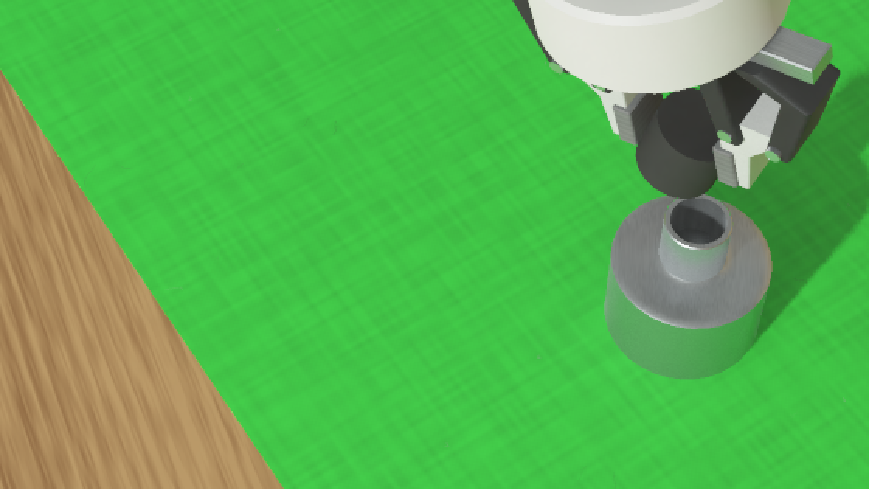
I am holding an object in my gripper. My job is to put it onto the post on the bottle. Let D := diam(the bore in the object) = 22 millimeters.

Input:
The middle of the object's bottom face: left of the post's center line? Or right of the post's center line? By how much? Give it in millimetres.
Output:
9.6 mm left
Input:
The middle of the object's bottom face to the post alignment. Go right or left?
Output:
Right
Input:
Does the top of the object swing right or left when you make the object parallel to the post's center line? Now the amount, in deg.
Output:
13° left
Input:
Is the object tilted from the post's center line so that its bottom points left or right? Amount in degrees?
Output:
13° left
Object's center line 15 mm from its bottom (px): (693, 135)
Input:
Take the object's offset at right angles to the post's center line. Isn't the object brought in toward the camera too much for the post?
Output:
Yes
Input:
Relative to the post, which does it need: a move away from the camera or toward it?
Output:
away
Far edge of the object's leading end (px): (682, 129)
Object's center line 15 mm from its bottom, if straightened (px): (681, 132)
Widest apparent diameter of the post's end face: 67 px
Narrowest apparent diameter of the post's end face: 54 px
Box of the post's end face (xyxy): [665, 193, 731, 248]
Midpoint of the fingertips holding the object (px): (691, 143)
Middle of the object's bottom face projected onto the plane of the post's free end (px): (665, 229)
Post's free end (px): (698, 220)
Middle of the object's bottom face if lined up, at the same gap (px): (711, 153)
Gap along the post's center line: 35.4 mm
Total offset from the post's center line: 11.0 mm
